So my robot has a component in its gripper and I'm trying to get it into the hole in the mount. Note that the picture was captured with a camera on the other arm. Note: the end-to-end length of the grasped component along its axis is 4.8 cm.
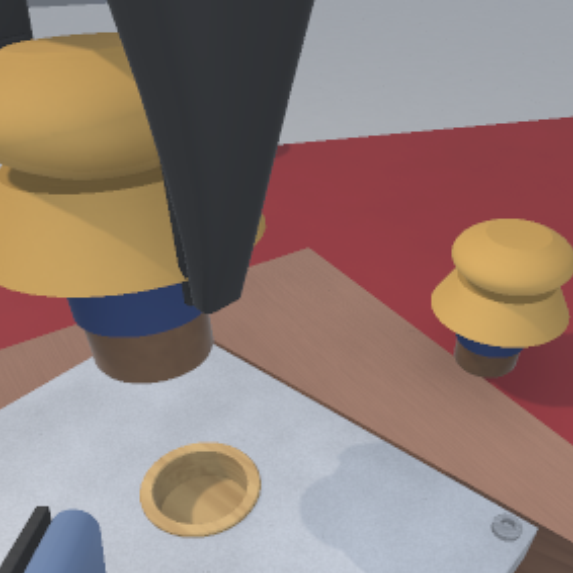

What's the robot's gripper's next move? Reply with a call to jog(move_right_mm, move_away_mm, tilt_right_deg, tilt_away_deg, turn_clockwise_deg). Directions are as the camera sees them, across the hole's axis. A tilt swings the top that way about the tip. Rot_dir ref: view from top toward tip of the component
jog(3.0, 1.5, 0, -6, 0)
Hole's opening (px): (200,484)
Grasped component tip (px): (155,351)
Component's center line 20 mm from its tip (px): (130,247)
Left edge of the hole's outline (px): (153,495)
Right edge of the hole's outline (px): (246,474)
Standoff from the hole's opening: 42 mm
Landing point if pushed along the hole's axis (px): (189,492)
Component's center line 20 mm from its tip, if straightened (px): (132,253)
